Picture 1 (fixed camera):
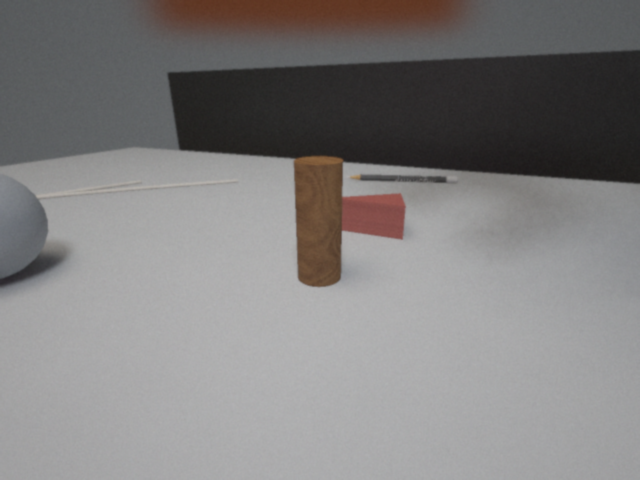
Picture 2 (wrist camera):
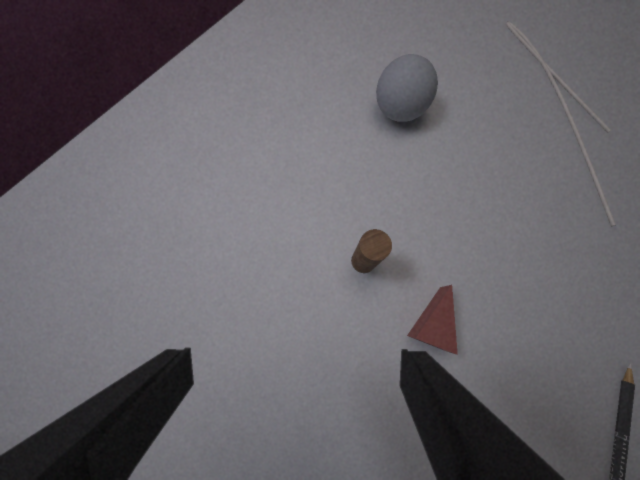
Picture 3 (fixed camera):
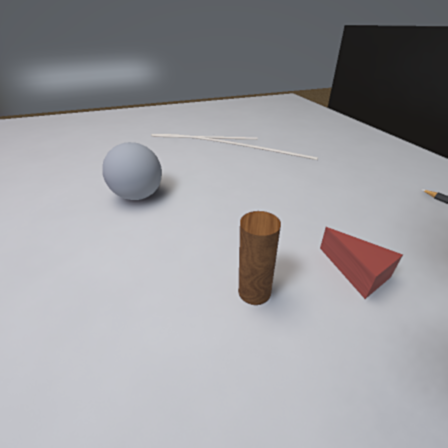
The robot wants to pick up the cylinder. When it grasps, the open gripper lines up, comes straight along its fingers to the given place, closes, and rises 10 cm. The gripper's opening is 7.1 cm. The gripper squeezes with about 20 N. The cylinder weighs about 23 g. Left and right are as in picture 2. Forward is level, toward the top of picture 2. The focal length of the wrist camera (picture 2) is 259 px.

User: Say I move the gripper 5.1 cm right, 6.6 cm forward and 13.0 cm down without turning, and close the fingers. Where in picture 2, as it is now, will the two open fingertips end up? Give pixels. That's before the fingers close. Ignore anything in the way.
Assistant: (330, 256) and (410, 256)

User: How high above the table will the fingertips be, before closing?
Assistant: 4.9 cm

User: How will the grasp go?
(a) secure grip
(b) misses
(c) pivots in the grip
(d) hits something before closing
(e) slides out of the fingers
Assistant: a

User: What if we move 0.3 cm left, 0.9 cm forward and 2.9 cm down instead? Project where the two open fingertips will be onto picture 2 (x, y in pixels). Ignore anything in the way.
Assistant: (219, 330) and (373, 331)

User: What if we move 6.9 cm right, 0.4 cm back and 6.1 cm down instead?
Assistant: (366, 352) and (494, 353)

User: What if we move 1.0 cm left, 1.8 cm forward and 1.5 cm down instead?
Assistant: (192, 312) and (362, 312)

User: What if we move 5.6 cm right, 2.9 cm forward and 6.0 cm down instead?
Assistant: (342, 293) and (463, 293)
